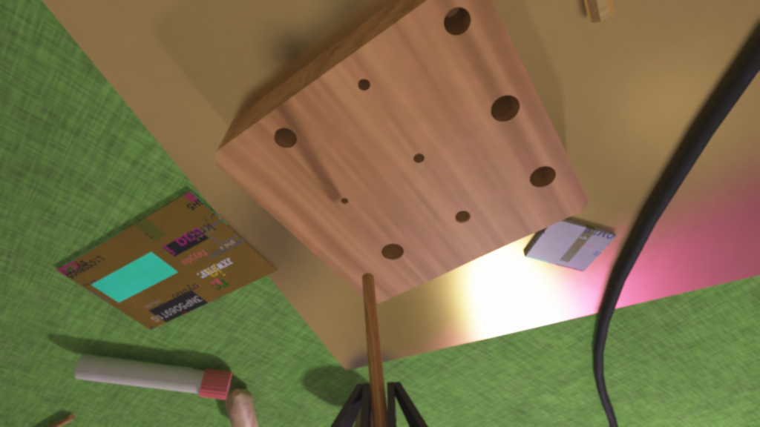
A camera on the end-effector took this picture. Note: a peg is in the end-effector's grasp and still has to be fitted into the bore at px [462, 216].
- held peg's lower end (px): [367, 276]
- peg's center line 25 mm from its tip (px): [372, 336]
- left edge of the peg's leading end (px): [361, 277]
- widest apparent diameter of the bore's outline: 14 px
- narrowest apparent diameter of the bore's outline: 10 px
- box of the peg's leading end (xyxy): [361, 272, 373, 280]
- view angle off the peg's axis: 47°
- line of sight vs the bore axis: 41°
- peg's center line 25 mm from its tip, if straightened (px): [367, 336]
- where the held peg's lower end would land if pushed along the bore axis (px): [368, 246]
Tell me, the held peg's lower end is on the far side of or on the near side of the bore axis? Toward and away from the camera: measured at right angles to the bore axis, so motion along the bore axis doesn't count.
far side
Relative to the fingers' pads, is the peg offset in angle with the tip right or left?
left
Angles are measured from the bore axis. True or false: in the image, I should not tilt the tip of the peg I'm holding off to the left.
True
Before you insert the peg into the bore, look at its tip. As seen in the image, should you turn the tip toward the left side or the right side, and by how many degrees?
The right side, 4 degrees
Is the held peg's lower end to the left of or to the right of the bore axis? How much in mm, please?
36.0 mm left
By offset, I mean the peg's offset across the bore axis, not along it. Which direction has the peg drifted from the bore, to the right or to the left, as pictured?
It has drifted to the left.
